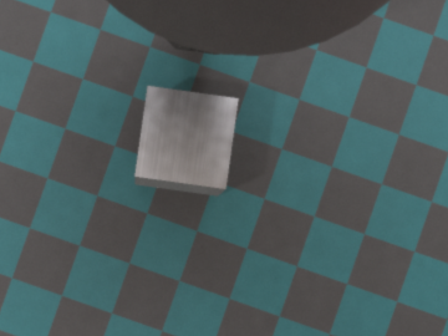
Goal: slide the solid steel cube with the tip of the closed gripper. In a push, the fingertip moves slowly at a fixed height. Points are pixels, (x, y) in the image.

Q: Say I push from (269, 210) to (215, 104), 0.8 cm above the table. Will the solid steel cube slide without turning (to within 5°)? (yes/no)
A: no
